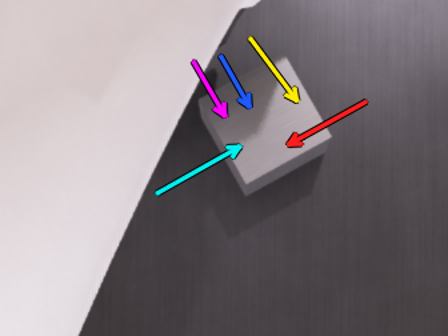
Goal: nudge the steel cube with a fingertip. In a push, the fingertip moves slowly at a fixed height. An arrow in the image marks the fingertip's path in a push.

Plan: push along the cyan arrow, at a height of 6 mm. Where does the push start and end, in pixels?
From [157, 193] to [239, 146]

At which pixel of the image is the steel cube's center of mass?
[264, 127]

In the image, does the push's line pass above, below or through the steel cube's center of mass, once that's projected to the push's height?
Through it

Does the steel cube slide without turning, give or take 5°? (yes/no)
yes
